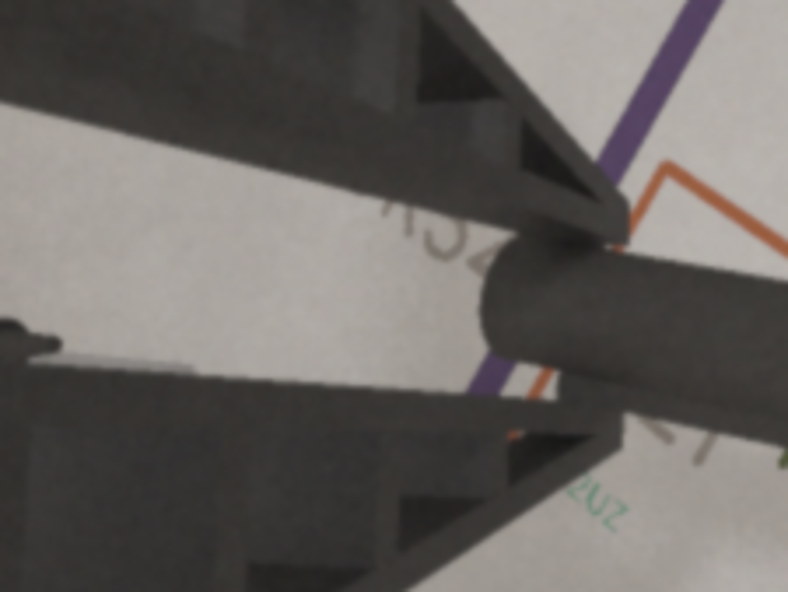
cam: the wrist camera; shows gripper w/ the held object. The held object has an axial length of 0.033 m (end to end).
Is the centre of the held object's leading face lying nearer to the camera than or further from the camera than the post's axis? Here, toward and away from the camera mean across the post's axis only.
further
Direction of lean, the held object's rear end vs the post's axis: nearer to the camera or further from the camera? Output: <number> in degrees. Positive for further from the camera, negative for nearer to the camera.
4
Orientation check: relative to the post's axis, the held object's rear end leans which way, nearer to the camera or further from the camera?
further
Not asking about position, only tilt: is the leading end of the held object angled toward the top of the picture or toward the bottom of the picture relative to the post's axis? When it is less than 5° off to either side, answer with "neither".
up
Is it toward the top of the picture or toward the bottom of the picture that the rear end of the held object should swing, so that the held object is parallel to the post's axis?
up
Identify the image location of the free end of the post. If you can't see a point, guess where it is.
(54, 344)
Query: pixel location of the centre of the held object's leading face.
(514, 296)
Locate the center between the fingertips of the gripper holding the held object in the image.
(596, 324)
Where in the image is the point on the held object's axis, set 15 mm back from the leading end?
(652, 323)
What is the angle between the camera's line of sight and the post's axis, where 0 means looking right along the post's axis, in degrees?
38
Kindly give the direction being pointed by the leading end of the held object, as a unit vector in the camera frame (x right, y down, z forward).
[-0.91, -0.16, 0.39]
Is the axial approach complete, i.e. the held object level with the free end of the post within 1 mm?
no
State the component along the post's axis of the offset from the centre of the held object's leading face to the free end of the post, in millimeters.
62.2
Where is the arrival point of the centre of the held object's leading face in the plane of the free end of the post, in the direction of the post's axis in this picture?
(68, 311)
